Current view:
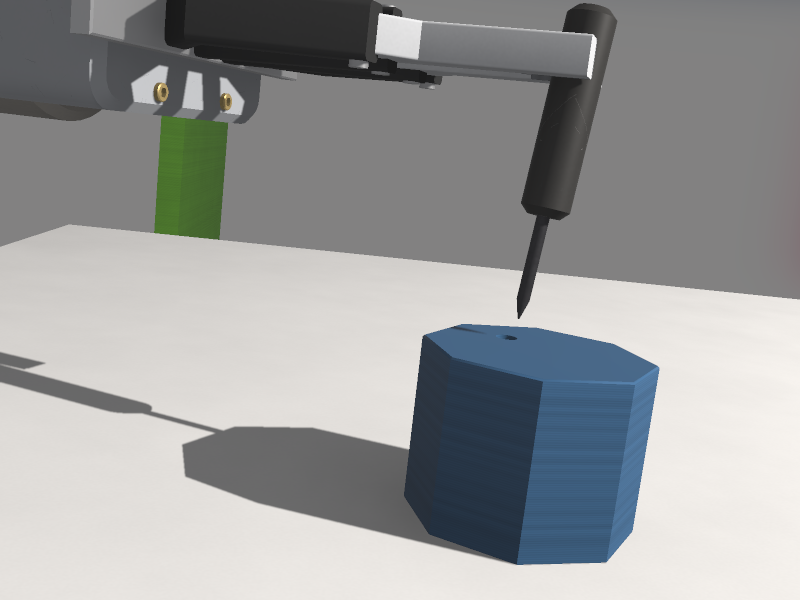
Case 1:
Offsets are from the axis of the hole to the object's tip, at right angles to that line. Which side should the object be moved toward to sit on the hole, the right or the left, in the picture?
left
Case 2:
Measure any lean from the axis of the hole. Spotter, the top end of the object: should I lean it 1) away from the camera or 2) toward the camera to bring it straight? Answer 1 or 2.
2
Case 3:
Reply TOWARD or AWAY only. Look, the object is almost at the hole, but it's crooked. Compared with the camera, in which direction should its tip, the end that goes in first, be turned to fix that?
AWAY
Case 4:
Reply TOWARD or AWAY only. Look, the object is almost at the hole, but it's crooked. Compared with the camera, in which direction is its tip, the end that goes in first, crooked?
TOWARD
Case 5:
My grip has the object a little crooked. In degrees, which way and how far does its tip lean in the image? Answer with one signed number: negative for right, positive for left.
5.9°
